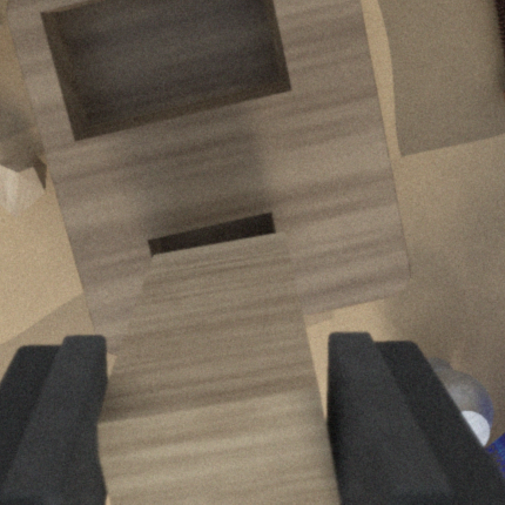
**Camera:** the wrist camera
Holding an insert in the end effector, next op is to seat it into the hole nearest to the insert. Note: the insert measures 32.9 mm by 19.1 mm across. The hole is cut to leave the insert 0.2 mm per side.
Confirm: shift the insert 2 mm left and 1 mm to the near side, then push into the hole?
Not yet. Tilt the insert's tail end 3° right, pivoting on its tip. Turn it 2° counterclockwise, as seen from its tail end. Then make that move, and slide it straight in.
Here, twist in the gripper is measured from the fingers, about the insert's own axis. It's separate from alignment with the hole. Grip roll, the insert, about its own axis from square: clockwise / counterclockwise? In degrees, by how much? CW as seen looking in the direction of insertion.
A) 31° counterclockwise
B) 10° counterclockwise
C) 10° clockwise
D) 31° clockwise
B
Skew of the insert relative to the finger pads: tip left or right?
Right
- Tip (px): (225, 279)
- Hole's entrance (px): (217, 260)
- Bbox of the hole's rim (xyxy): [147, 211, 287, 308]
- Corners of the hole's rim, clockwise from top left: (147, 240), (271, 211), (287, 281), (165, 308)
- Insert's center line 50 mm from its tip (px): (221, 361)
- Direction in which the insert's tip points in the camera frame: [0.05, -0.20, 0.98]
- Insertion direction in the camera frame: [0.00, -0.22, 0.98]
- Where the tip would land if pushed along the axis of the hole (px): (224, 265)
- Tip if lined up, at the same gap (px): (218, 275)
